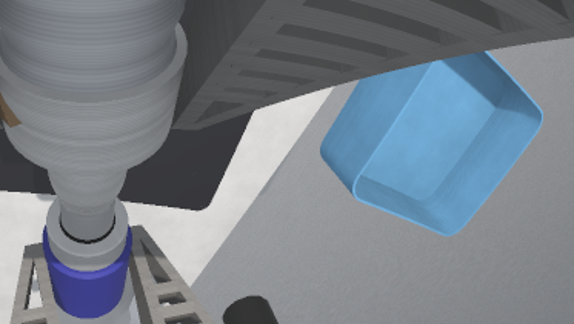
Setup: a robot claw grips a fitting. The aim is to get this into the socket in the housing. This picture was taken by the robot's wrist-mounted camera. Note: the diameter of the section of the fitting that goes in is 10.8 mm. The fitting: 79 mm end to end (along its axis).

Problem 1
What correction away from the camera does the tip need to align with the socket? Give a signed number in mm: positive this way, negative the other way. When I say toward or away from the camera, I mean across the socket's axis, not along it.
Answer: -0.1

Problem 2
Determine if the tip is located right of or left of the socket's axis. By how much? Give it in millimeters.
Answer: 0.0 mm

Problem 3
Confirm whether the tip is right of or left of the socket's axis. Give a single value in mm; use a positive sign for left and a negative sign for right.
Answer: 0.0

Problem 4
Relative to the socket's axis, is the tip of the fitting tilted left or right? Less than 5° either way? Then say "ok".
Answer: ok
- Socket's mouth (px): [87, 219]
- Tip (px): [87, 218]
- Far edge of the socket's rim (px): [87, 196]
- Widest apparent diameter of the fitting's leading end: 50 px
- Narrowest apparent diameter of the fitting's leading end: 42 px
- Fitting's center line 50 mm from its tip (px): [87, 19]
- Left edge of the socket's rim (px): [60, 219]
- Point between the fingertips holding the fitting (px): [87, 110]
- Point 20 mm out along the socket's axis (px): [87, 161]
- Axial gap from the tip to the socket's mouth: 0.2 mm
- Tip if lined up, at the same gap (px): [87, 218]
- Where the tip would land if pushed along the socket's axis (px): [87, 218]
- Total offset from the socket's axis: 0.1 mm
